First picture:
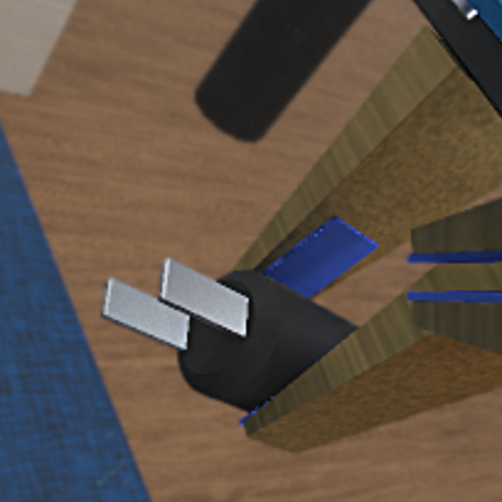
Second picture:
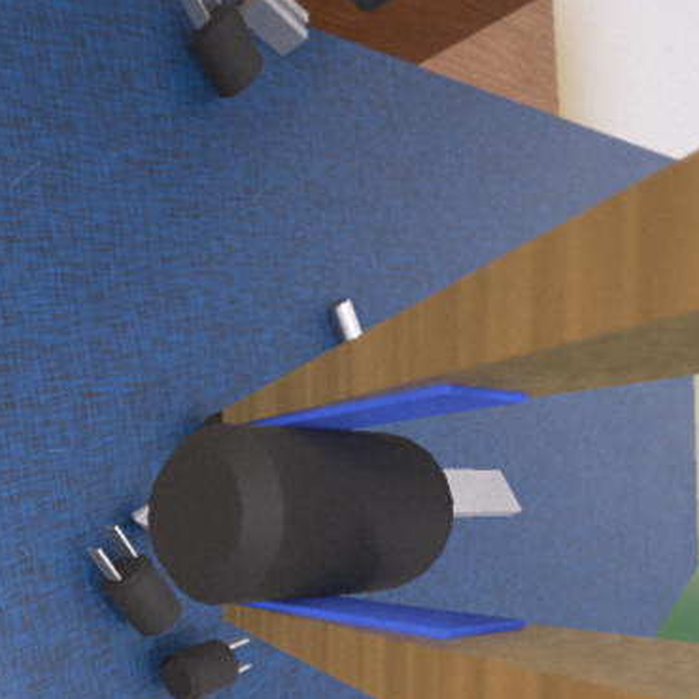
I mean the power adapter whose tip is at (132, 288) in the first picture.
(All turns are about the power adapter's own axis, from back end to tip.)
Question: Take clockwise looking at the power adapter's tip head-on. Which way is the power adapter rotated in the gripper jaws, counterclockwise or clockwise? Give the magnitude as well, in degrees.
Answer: clockwise, 24 deg

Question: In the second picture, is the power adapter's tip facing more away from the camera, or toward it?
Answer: away
